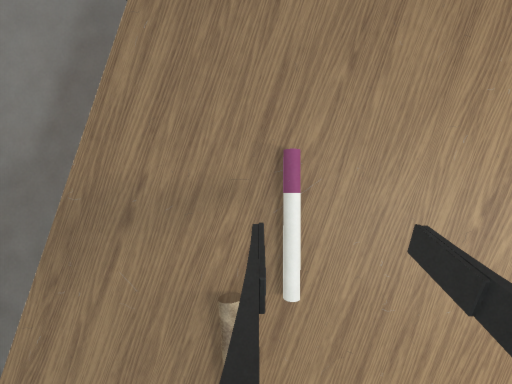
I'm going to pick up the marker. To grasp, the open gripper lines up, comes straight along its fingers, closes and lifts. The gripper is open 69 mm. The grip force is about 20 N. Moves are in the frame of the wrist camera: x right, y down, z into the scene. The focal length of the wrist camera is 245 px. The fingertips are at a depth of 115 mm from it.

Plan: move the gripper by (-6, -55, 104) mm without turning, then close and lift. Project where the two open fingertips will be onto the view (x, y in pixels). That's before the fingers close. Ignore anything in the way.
(252, 154) and (329, 155)

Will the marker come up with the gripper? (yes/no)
no

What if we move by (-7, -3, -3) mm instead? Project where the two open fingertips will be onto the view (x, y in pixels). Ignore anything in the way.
(249, 231) and (399, 233)

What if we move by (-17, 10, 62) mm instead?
(237, 234) and (333, 235)

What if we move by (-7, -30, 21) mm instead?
(248, 175) and (373, 176)

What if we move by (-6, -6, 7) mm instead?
(251, 222) and (389, 224)

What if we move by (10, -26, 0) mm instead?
(285, 181) and (431, 183)

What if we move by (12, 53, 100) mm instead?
(273, 275) and (352, 276)

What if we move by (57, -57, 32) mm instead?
(356, 132) and (471, 133)

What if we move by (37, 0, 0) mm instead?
(342, 236) and (489, 238)
